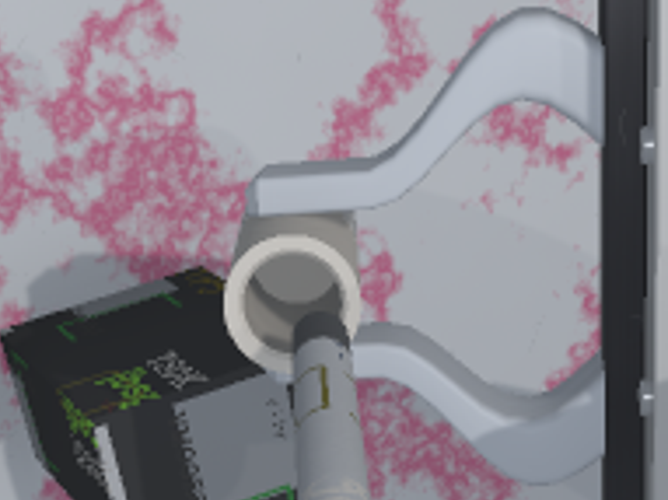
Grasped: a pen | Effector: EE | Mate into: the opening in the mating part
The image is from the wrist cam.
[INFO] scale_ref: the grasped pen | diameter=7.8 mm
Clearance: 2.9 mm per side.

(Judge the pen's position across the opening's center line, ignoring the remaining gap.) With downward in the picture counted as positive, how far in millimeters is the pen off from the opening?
+2.8 mm
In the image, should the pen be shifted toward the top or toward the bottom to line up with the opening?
Toward the top
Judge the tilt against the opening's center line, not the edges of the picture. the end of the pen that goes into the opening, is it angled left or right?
left
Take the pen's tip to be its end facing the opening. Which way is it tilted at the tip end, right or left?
left
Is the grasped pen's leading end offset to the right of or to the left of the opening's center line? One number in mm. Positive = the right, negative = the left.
3.8
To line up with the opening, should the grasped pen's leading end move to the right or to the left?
Left
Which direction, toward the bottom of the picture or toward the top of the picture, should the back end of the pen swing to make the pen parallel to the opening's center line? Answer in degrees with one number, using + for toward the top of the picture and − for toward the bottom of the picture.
3.3
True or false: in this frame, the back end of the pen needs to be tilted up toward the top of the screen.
True
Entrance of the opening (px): (292, 305)
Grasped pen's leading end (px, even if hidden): (319, 337)
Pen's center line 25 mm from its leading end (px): (325, 402)
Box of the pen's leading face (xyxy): [298, 316, 341, 358]
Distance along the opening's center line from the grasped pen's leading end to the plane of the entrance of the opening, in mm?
Hard to tell from nearly end-on: about 0 to 25 mm. A look from the side would help.
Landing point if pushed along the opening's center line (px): (320, 325)
